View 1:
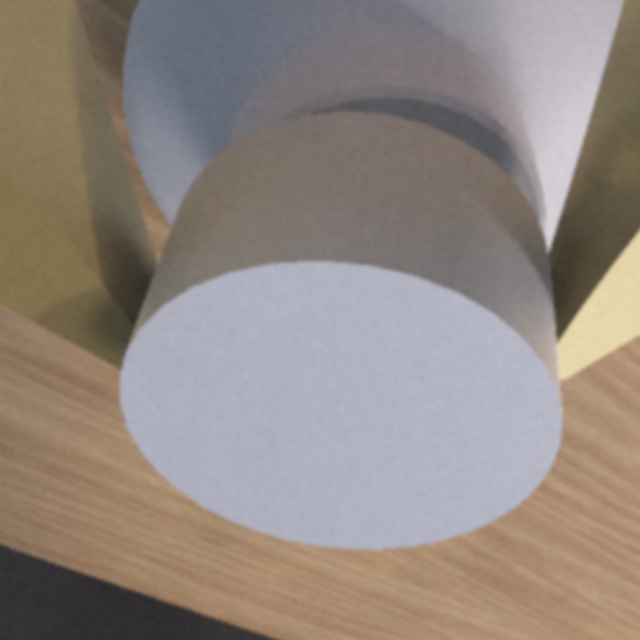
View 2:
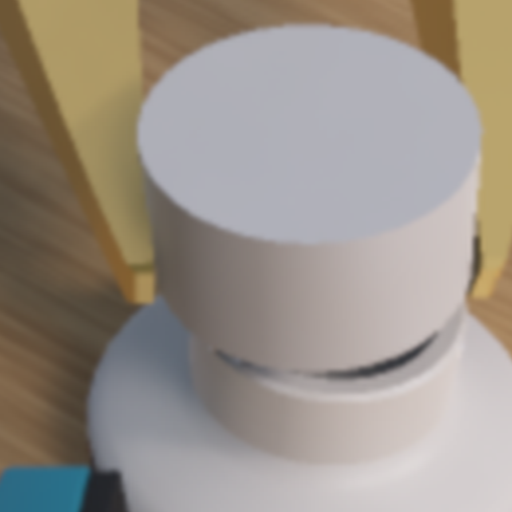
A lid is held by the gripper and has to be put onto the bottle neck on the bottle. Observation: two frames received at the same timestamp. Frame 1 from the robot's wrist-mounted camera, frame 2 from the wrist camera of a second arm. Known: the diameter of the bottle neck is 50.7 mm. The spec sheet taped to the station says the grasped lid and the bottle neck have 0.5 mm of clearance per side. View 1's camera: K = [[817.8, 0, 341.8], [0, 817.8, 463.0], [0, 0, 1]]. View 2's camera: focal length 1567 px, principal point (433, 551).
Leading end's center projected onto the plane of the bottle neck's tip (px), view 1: (356, 246)
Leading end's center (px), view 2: (314, 258)
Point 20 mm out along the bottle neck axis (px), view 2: (341, 212)
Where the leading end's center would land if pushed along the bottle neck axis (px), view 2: (310, 297)
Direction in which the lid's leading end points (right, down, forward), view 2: [-0.04, 0.60, 0.80]
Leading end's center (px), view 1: (357, 287)
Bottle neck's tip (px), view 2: (331, 297)
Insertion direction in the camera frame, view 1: [0.00, -0.80, 0.60]
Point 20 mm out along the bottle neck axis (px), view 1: (385, 336)
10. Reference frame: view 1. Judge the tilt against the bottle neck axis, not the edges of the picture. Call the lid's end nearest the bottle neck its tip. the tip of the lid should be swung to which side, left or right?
left
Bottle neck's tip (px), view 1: (381, 246)
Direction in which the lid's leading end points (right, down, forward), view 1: [0.10, -0.80, 0.60]
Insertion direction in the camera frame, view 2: [-0.14, 0.61, 0.78]
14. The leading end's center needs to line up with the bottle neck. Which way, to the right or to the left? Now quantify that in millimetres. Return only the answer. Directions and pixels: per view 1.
3.9 mm right
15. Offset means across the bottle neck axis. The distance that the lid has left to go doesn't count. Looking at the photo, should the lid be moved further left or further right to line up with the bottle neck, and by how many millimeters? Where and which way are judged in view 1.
Further right, 3.9 mm
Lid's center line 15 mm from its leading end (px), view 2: (312, 192)
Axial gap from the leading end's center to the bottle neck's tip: 9.5 mm
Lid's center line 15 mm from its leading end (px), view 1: (347, 359)
